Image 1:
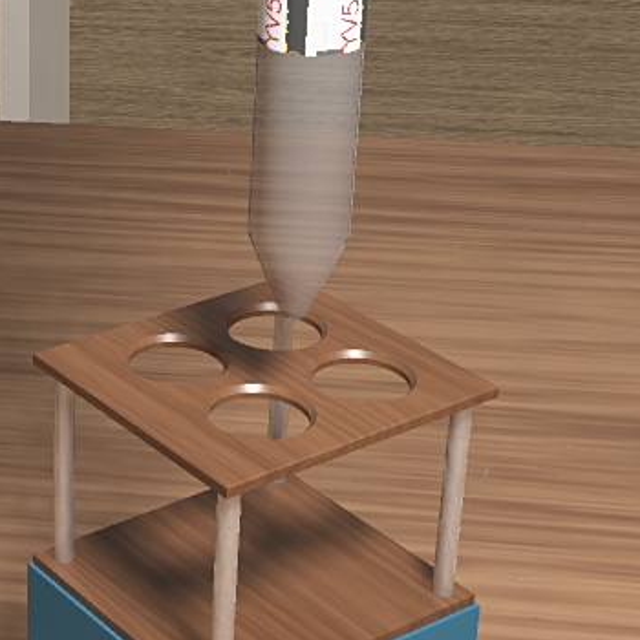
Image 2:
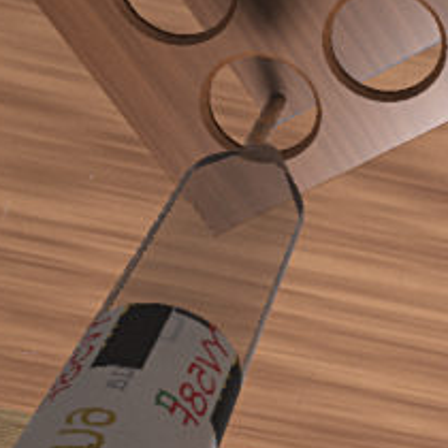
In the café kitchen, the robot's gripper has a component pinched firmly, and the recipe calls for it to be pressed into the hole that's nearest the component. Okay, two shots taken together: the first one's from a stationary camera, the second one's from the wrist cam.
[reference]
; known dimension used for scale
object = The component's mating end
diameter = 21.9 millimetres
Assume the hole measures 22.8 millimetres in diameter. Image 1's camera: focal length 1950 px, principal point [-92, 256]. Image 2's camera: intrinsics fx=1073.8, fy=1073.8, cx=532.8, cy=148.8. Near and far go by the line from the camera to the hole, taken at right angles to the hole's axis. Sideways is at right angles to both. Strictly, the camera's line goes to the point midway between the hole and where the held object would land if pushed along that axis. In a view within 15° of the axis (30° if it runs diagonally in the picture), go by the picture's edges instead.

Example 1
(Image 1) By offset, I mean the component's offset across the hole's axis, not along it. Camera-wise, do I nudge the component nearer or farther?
nearer

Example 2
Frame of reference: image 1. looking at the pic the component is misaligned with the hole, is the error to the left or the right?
to the right

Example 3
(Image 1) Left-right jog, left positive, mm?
6.1 mm

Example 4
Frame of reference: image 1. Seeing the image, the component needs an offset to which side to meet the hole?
The left
